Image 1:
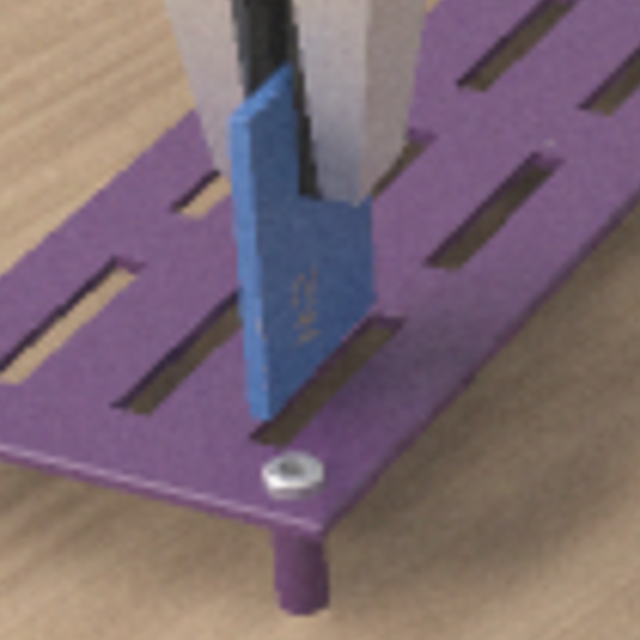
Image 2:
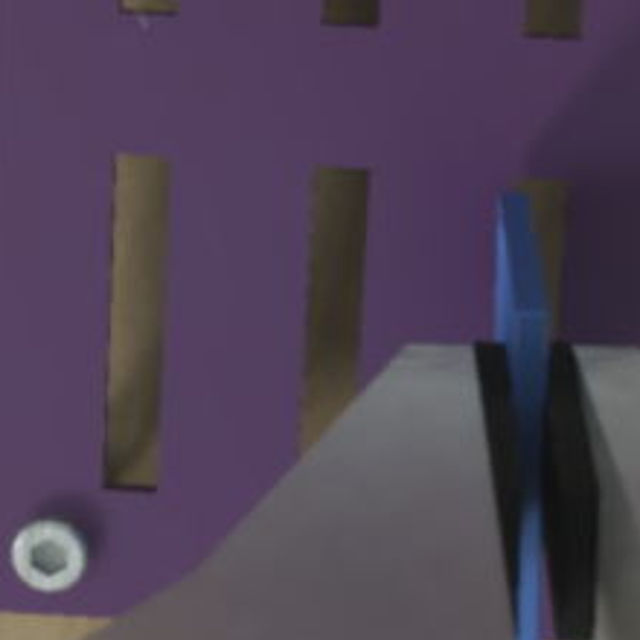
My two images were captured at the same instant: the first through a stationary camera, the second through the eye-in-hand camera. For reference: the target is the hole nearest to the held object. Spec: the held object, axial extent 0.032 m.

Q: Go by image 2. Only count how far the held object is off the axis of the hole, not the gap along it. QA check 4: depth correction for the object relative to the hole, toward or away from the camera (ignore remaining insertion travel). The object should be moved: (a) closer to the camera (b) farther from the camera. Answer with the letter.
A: b
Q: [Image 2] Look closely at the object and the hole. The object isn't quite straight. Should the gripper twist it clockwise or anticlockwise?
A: clockwise
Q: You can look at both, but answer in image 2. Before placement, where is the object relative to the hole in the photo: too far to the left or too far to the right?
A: It's too far to the left.
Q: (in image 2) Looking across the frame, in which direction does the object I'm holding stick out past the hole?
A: To the left.
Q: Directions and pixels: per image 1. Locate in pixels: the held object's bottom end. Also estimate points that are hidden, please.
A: (314, 359)
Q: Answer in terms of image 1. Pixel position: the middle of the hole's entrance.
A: (328, 378)
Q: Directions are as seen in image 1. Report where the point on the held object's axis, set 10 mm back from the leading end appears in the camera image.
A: (308, 269)
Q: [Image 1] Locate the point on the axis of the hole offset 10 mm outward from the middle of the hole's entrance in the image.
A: (322, 288)
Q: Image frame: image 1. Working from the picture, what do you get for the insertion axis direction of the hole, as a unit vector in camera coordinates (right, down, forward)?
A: [0.10, 0.90, 0.41]
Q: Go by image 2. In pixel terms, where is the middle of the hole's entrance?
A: (529, 349)
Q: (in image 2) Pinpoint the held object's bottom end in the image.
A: (509, 349)
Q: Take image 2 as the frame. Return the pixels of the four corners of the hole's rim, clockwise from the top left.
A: (513, 177), (569, 181), (544, 515), (489, 512)
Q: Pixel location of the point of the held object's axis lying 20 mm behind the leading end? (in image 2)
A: (519, 435)
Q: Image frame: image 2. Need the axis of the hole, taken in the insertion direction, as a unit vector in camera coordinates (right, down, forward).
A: [0.00, -0.23, 0.97]
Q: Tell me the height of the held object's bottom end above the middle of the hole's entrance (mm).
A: 1.6
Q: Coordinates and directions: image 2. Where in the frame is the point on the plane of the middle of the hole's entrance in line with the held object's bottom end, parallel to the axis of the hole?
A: (508, 343)
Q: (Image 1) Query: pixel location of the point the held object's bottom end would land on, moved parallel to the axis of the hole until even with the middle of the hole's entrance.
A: (315, 373)
